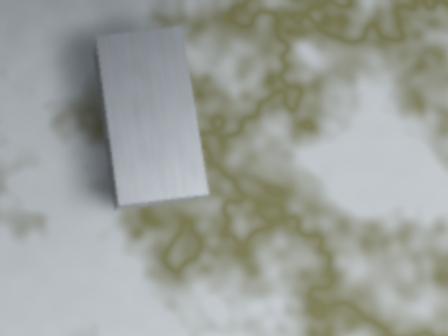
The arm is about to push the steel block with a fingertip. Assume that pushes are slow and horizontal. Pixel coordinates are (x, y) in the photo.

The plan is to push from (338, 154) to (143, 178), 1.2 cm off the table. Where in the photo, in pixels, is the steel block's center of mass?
(147, 120)

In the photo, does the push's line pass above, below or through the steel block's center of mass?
Below it

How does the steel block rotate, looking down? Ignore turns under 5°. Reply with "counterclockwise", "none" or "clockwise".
clockwise
